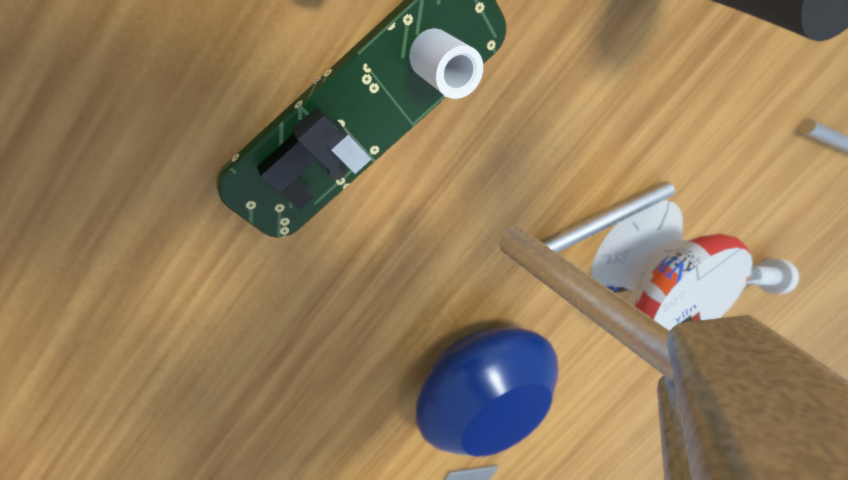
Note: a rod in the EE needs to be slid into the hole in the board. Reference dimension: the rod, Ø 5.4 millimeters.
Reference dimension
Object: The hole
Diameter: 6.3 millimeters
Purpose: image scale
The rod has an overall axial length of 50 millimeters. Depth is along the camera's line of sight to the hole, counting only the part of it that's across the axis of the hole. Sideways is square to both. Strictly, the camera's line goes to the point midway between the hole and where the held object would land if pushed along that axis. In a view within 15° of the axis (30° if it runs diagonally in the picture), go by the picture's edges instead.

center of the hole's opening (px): x=460, y=72
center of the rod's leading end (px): x=511, y=239
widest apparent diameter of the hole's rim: 35 px
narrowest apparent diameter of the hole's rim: 28 px
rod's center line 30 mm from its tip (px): x=650, y=341
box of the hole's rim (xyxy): [445, 55, 474, 89]
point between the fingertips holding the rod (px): x=700, y=353
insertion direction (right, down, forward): [-0.41, -0.54, 0.73]
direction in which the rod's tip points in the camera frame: [-0.54, -0.48, 0.69]
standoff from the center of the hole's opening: 23.8 mm
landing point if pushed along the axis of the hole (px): x=452, y=179
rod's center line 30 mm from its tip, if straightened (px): x=626, y=357

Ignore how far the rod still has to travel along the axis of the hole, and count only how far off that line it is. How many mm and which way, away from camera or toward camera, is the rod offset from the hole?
15.4 mm away from the camera.

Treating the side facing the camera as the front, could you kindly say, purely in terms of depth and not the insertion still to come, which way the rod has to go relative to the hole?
Toward the front

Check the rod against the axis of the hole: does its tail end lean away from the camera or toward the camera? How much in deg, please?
away, 5°

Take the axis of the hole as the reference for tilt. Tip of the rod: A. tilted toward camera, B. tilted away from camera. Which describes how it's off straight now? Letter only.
A

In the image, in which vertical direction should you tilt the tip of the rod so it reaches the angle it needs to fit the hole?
Up

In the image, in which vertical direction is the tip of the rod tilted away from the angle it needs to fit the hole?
Down
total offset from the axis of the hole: 22.9 mm
